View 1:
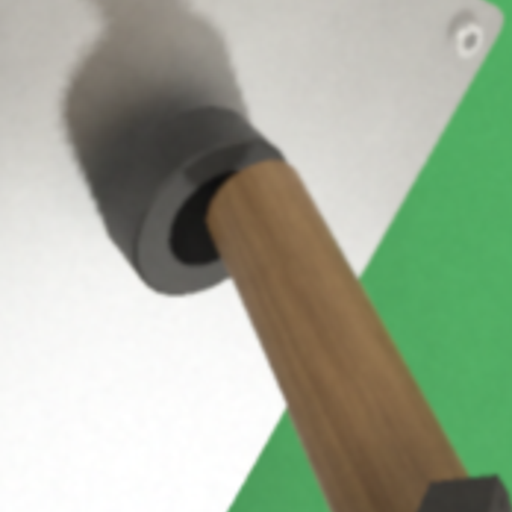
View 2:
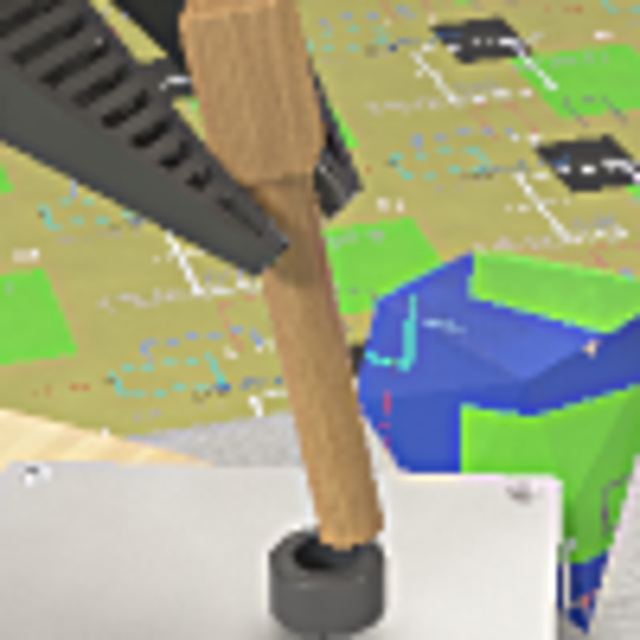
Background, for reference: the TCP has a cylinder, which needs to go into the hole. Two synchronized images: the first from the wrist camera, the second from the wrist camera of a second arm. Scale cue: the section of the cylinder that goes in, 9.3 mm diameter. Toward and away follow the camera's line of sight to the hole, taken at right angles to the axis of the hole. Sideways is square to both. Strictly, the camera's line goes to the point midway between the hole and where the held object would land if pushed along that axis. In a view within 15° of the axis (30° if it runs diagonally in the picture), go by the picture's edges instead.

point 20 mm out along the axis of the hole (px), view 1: (311, 321)
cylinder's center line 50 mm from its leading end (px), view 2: (277, 190)
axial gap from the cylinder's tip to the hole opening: 4.2 mm
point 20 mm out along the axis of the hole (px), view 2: (323, 429)
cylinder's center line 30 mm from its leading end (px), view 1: (369, 430)

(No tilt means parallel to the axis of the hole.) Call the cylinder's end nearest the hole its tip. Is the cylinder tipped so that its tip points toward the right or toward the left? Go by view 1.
Its tip points toward the right.
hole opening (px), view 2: (326, 554)
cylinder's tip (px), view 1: (255, 201)
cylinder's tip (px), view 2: (352, 529)
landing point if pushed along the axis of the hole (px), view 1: (238, 183)

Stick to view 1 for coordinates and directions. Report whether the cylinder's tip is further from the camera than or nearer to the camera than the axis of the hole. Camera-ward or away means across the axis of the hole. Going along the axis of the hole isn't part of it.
nearer

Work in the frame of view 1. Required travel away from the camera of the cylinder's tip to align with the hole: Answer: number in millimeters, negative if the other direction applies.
1.5
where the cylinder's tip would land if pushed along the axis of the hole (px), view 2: (352, 554)
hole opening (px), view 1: (218, 217)

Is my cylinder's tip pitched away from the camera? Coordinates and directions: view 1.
No.

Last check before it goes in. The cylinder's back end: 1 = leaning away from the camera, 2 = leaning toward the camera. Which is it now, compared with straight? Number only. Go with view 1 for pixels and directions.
1
